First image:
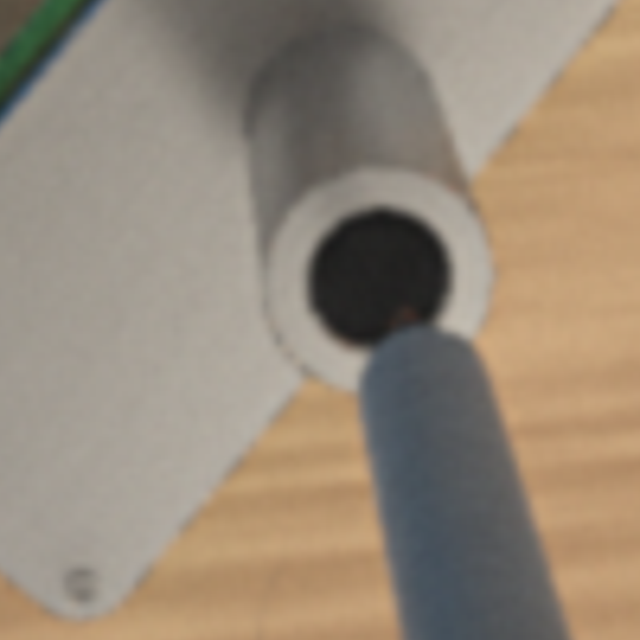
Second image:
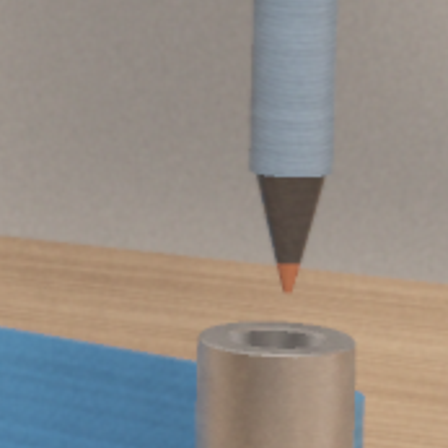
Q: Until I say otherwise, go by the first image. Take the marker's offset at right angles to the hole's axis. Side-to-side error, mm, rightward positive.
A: 1.7 mm

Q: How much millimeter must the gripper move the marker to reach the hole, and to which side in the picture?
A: 1.7 mm to the left

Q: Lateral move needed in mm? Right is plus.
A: -1.7 mm

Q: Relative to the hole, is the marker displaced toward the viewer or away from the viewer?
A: Away from the viewer

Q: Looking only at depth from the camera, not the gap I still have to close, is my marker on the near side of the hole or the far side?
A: It's on the far side.
